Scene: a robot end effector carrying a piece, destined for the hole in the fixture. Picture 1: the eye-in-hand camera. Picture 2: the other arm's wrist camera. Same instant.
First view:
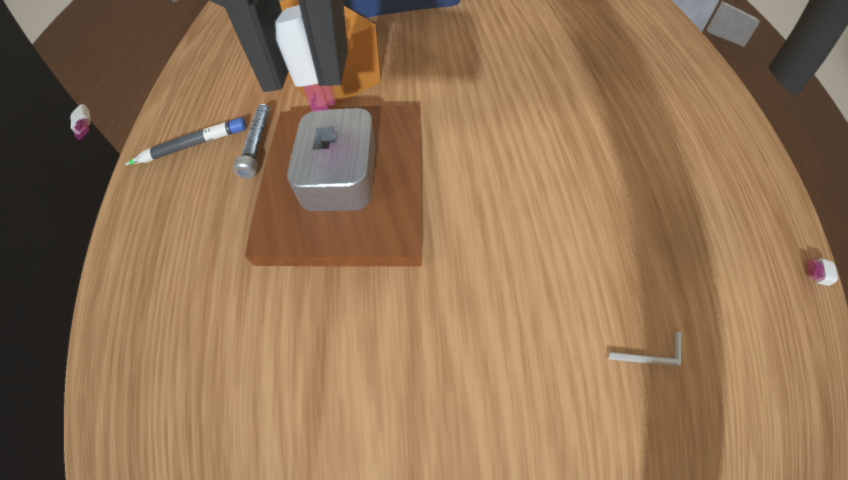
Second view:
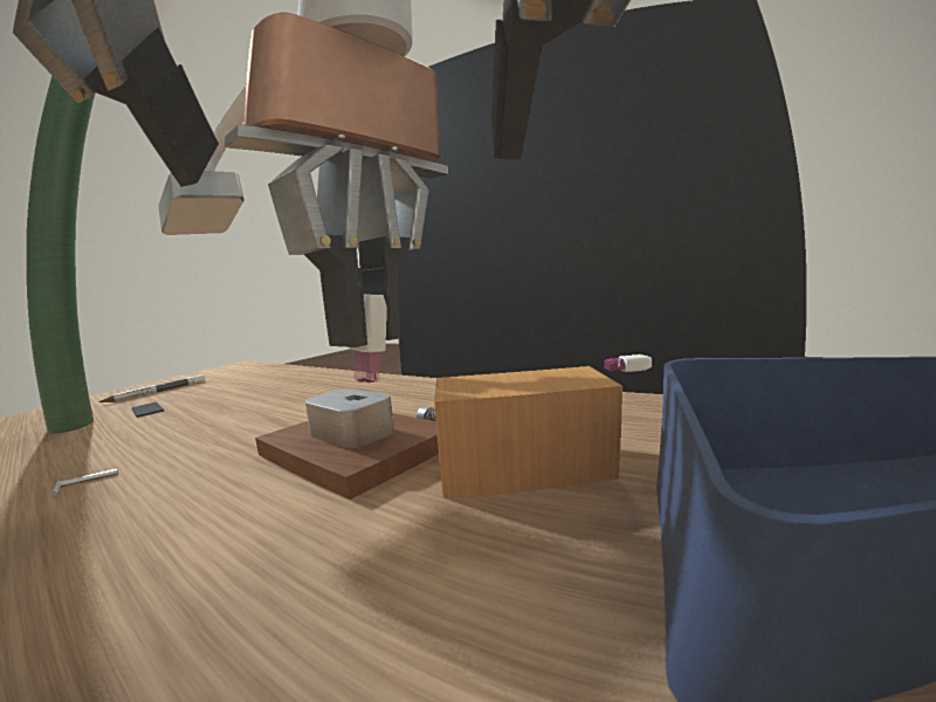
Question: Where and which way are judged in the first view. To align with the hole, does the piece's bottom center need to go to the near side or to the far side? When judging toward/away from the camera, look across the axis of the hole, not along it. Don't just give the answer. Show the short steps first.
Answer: The first view: bottom at [322, 102], hole at [322, 138]
The second view: bottom at [366, 380], hole at [355, 397]
Let g be the gap along the axis, d the offset away from the first view's camera, and s the offset to the right in the first view
s ≈ 4.1 mm
In the first view it looks 14.2 mm out along the axis: 0.69 g + 0.72 d - 0.01 s = 14.2
In the second view it looks 7.7 mm out along the axis: 0.97 g - 0.13 d - 0.2 s = 7.7
Solving: g = 10.1 mm, d = 10.1 mm
So: near side

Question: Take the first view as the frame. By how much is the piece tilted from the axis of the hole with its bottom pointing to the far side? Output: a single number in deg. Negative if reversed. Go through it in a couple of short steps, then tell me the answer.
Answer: If it were straight, the piece would be seen about 49° from end-on
It's seen about 55° from end-on
Its top leans 55 - 49 = 6° to the far side, so its bottom points to the near side
So: -6

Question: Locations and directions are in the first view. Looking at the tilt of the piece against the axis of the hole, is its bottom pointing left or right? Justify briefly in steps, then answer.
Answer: Bottom at [322, 102]
30 mm back along its center line: [301, 41]
If it were straight, that would be at [307, 43]
The difference has a component of 5.8 px left
At about 2.82 px/mm, that's 5.8 / 2.82 = 2.1 mm
Its top leans asin(2.1 / 30) = 4° that way, so its bottom points right
So: right

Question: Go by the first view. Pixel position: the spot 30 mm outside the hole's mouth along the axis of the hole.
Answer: [306, 83]

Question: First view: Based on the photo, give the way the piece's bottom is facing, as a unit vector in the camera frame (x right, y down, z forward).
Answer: [0.10, 0.48, 0.87]

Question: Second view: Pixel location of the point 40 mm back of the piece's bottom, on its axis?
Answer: [369, 298]

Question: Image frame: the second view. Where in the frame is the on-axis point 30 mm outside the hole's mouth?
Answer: [349, 339]

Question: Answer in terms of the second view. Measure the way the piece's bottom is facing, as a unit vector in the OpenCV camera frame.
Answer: [-0.05, 0.99, 0.12]

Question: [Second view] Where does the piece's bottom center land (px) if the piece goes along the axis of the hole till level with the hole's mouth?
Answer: [368, 400]

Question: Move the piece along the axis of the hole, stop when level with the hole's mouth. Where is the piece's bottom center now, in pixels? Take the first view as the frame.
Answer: [327, 119]
